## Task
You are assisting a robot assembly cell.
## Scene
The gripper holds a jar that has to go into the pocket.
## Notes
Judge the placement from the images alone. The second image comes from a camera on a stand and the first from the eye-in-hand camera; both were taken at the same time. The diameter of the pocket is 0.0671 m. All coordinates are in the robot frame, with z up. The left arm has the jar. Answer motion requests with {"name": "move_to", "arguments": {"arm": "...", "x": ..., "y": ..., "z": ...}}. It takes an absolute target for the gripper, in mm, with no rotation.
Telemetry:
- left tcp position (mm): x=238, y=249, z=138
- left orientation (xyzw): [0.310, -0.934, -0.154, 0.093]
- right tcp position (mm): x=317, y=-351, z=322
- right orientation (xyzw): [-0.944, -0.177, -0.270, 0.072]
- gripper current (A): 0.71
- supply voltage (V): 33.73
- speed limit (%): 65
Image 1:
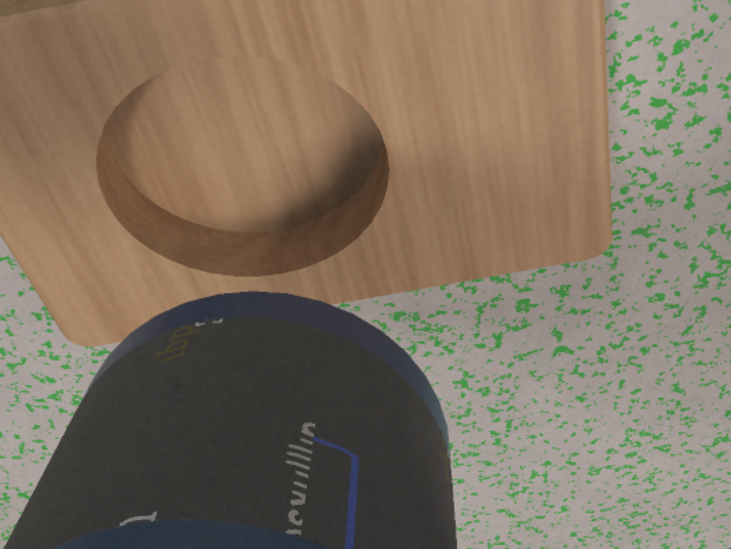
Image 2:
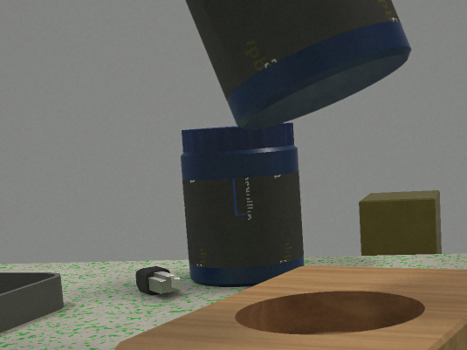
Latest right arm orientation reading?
[-0.944, -0.177, -0.270, 0.072]
